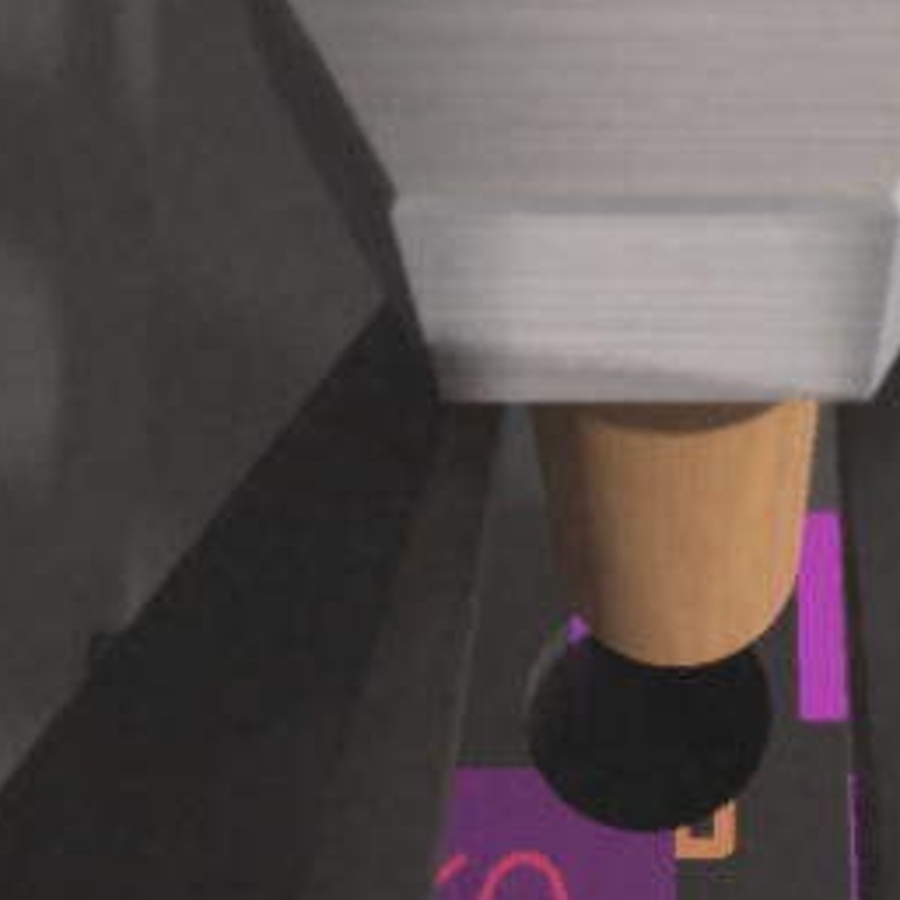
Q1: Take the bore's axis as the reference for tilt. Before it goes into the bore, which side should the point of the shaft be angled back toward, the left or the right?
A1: It should be angled back toward the left.
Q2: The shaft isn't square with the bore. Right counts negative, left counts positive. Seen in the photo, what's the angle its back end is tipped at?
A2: 3.0°
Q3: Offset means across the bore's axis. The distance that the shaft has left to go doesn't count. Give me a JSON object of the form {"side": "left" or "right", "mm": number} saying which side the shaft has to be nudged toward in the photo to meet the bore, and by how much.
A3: {"side": "left", "mm": 0.8}
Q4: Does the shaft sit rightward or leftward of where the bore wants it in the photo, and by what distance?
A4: Rightward, 0.8 mm
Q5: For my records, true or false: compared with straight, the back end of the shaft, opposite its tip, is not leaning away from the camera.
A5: True
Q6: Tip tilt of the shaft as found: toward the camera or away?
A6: As found, the tip is tilted 6.0° away from the camera.
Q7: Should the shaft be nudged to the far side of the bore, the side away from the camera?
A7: No
